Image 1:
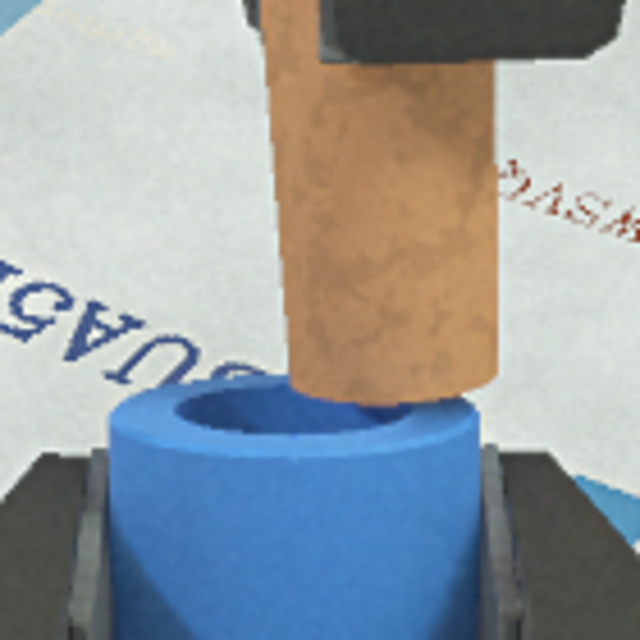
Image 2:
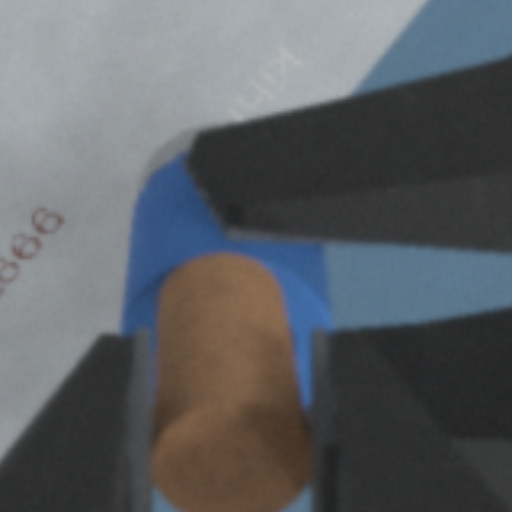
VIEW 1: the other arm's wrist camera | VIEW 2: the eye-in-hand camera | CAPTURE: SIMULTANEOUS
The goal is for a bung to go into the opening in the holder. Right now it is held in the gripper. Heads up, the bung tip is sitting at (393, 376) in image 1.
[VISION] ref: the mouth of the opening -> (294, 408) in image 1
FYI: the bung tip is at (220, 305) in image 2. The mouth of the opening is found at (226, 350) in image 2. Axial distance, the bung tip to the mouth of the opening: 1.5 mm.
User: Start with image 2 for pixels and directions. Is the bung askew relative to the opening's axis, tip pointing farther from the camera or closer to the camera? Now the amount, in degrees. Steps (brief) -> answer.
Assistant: Tip at (220, 305)
20 mm back along its center line: (229, 425)
If it were straight, that would be at (220, 416)
The difference has a component of 8.9 px farther from the camera
At about 8.89 px/mm, that's 8.9 / 8.89 = 1.0 mm
Its back end leans asin(1.0 / 20) = 3° that way, so its tip points closer to the camera
So: Closer, 3°

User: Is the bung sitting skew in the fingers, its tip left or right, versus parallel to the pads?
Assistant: Left

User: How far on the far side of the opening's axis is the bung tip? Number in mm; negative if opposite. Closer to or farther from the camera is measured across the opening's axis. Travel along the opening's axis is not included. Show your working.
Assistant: Image 2: tip at (220, 305), opening at (226, 350)
Image 1: tip at (393, 376), opening at (294, 408)
Let g be the gap along the axis, d the offset away from image 2's camera, and s the offset to the right in image 2
s ≈ -0.6 mm
In image 2 it looks -4.6 mm out along the axis: 0.53 g + 0.85 d = -4.6
In image 1 it looks 1.9 mm out along the axis: 0.98 g - 0.05 d - 0.21 s = 1.9
Solving: g = 1.5 mm, d = -6.3 mm
So: -6.3

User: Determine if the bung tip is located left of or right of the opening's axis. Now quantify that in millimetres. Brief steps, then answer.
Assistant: Tip at (220, 305), opening at (226, 350)
Gap along the axis ≈ 1.5 mm
Pushed straight in, it lands at (220, 298)
Its miss has a component of 5.7 px left
Scale that way ≈ 9.77 px/mm
Offset = 5.7 / 9.77 = 0.6 mm
So: Left, 0.6 mm

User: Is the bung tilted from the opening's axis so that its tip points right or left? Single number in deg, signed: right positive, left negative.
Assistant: -2
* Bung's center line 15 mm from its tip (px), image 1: (383, 136)
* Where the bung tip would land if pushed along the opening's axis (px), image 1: (393, 400)
